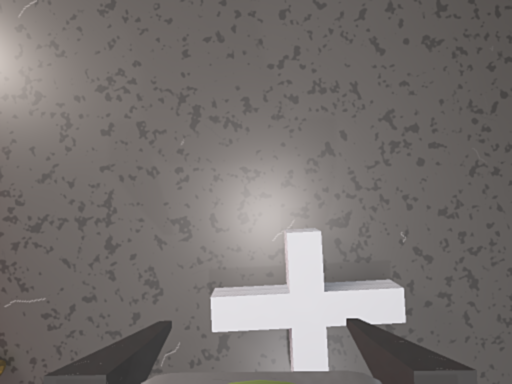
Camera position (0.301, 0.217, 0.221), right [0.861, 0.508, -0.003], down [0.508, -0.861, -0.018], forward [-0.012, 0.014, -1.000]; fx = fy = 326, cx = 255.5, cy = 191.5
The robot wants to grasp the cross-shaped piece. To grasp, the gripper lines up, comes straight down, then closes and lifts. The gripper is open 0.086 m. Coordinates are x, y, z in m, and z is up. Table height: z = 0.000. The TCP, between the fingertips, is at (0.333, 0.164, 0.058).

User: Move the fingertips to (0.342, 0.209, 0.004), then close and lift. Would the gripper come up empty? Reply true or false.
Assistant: false

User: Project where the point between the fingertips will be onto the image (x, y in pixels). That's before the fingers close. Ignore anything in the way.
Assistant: (303, 239)
